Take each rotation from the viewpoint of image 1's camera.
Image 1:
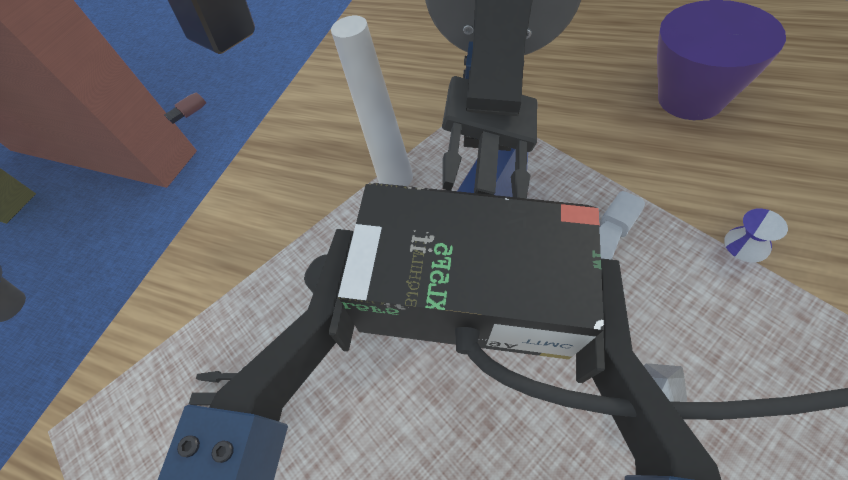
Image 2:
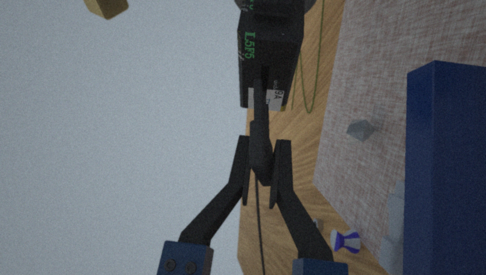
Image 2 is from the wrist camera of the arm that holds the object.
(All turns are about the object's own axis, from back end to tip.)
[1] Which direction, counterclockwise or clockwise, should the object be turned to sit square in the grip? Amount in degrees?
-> Counterclockwise, 13 deg
